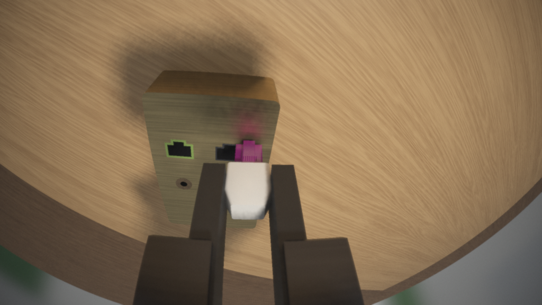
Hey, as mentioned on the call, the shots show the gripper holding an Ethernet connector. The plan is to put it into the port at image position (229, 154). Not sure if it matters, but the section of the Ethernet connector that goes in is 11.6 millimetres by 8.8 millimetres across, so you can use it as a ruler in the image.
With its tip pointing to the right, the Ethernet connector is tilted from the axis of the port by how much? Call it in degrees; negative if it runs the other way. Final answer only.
1
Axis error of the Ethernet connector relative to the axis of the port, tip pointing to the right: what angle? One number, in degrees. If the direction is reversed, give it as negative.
1
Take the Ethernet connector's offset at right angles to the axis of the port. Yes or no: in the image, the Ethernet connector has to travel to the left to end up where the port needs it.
Yes
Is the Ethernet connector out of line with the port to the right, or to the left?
right
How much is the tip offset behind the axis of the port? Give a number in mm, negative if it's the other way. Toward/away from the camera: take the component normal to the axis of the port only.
-5.7
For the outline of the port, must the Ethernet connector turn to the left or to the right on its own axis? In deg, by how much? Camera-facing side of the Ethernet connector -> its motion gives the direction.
right, 5°
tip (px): (248, 149)
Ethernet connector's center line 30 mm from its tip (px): (248, 201)
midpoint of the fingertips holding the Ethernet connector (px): (248, 181)
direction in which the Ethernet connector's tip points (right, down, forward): [-0.06, -0.64, 0.76]
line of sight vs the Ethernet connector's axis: 39°
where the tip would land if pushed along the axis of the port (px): (248, 146)
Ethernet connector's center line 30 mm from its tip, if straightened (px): (249, 201)
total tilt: 1°
